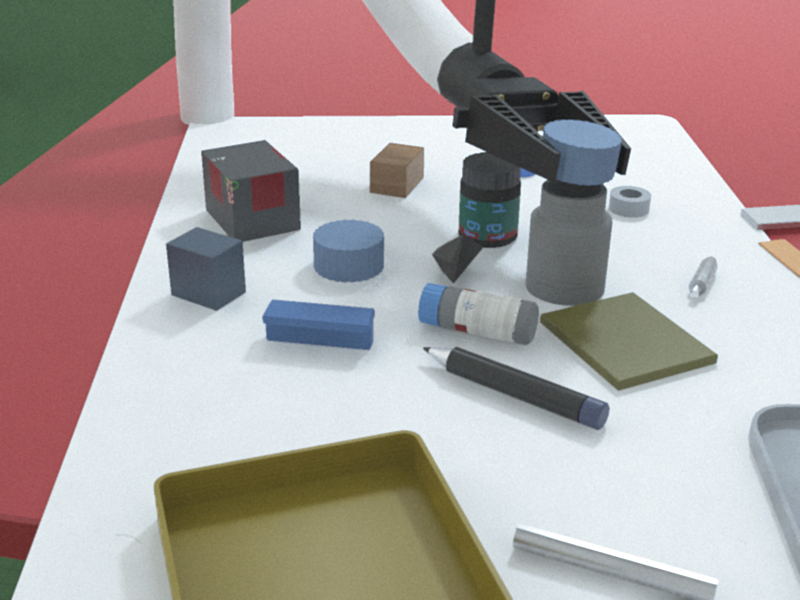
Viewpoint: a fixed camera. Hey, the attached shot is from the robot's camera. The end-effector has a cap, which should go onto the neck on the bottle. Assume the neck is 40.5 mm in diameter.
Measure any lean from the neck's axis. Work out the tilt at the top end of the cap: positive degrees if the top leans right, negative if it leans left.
+5.1°

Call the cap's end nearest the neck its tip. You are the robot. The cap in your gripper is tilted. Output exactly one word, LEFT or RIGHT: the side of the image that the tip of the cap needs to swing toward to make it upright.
RIGHT

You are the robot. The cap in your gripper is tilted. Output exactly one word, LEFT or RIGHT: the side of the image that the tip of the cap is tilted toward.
LEFT
